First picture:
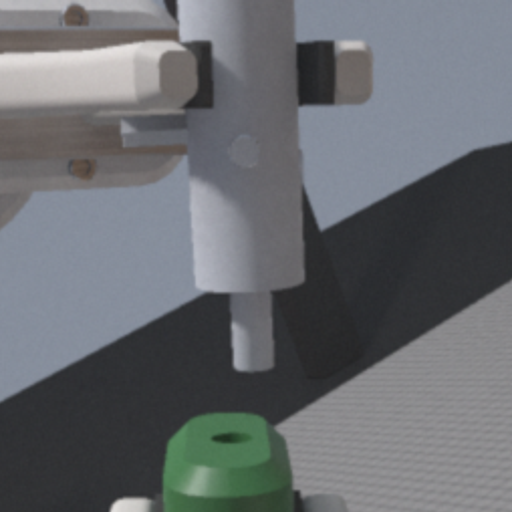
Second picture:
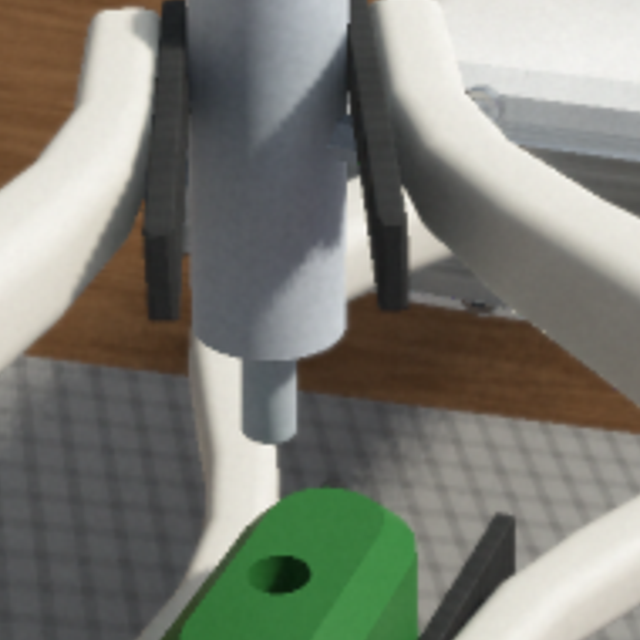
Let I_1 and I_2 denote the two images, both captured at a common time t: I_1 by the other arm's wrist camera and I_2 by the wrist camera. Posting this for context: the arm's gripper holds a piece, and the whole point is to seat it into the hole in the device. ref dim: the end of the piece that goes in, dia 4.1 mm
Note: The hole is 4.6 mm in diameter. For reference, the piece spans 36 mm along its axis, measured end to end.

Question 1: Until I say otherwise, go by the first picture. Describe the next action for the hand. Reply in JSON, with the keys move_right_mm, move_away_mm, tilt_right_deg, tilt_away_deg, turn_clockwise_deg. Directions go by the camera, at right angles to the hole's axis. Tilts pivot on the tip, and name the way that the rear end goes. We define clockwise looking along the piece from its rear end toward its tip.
{"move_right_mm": -2.5, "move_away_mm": 4.6, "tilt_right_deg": 2, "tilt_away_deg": 2, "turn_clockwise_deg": 0}
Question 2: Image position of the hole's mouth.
x=232, y=438
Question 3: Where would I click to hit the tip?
x=254, y=367
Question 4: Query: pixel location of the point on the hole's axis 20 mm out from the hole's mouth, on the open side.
x=227, y=252
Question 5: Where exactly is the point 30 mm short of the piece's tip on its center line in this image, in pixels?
x=238, y=59
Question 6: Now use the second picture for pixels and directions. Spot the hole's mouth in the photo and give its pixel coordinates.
x=279, y=574
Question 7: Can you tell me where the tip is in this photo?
x=269, y=430
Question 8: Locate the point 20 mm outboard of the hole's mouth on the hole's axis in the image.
x=266, y=327
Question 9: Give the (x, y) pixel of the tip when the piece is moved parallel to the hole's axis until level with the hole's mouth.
x=274, y=532
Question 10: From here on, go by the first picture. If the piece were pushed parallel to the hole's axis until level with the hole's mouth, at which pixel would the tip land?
x=255, y=448
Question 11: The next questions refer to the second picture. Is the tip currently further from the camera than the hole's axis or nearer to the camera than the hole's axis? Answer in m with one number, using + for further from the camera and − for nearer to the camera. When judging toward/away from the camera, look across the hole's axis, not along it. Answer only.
0.0052
